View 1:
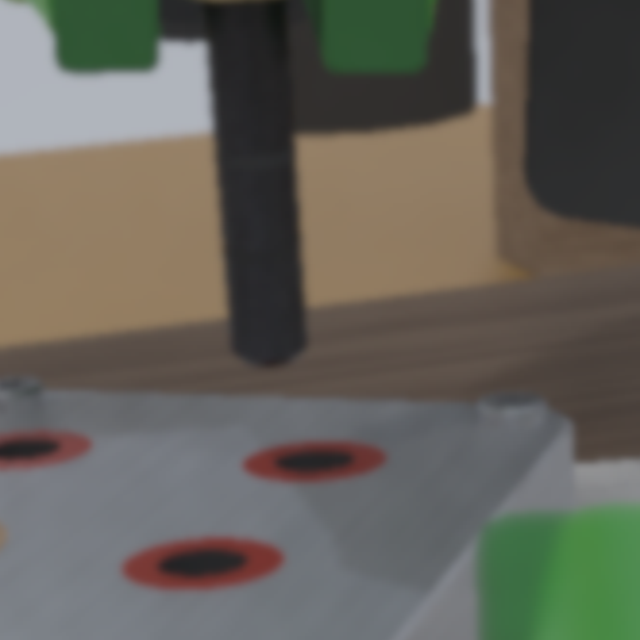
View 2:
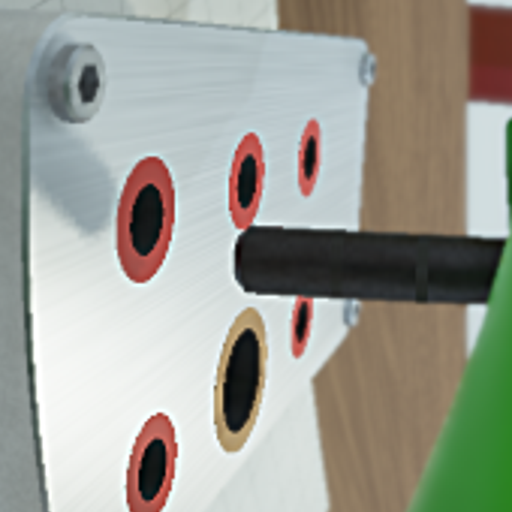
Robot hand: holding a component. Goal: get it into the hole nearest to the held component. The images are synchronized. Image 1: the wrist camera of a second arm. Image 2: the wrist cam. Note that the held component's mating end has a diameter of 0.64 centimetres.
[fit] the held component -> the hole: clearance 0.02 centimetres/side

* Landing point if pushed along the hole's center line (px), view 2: [153, 245]
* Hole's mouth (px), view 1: [314, 461]
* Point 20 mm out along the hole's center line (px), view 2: [352, 247]
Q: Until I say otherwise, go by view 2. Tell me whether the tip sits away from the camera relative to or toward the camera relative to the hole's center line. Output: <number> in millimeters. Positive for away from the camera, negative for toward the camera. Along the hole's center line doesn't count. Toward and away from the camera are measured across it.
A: 2
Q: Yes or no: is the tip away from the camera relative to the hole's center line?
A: Yes
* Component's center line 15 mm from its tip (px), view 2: [401, 267]
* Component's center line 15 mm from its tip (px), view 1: [257, 175]
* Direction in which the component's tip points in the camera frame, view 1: [0.04, 0.86, 0.51]
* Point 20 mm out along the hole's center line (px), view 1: [299, 218]
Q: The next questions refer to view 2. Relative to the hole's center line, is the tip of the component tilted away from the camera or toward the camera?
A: Toward
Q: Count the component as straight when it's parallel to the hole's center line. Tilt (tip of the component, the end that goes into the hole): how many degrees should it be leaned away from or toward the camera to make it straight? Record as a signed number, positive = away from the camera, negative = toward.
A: 6°
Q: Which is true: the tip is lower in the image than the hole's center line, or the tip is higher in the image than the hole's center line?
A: Lower
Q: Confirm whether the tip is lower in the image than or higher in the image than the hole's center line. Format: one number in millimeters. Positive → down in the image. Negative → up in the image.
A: 2
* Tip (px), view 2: [239, 258]
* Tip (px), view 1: [269, 357]
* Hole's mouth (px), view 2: [146, 219]
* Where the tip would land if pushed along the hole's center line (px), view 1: [277, 464]
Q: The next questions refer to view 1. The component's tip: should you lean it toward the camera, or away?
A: toward
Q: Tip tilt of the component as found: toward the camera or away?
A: As found, the tip is tilted 8° away from the camera.
